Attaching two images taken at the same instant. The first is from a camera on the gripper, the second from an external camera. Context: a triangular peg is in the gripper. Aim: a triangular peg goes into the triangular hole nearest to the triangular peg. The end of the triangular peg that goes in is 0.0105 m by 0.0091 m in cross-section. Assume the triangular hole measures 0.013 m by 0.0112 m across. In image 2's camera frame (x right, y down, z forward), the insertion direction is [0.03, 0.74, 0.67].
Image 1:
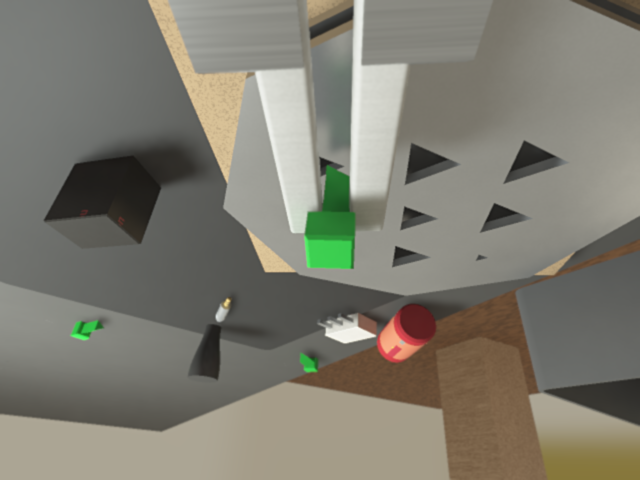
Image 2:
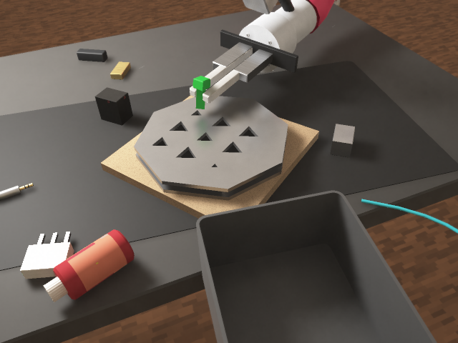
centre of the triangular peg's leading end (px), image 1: (335, 177)
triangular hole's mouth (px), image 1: (324, 166)
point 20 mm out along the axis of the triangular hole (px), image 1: (322, 209)
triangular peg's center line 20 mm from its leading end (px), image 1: (332, 215)
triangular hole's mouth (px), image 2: (196, 113)
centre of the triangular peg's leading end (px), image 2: (200, 107)
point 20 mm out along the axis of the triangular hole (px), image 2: (195, 99)
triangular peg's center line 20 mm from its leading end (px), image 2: (201, 92)
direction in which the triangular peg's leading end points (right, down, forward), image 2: [-0.08, 0.84, 0.54]
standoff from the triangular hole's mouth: 8 mm
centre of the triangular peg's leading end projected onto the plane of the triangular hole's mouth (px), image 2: (201, 113)
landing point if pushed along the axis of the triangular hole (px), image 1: (336, 161)
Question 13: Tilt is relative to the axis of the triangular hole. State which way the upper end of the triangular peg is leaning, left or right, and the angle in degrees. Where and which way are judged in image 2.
Right, 6.9 degrees
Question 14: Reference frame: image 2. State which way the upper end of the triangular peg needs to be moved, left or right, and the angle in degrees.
Left, 6.9 degrees
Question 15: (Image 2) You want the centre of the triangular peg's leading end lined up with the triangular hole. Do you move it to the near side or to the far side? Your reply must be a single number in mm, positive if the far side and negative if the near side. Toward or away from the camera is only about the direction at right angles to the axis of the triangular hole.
1
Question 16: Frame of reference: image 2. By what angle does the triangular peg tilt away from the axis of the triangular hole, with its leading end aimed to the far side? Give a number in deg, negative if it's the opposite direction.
-8.6
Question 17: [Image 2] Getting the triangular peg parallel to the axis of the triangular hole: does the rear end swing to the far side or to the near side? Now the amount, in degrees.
8.6° to the near side
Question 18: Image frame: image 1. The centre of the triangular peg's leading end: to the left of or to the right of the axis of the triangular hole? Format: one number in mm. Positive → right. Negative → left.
4
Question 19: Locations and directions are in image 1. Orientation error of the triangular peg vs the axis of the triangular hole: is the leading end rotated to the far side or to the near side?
far side
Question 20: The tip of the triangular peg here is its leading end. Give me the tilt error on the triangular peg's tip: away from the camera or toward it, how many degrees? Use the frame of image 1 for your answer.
Away from the camera, 10.9°
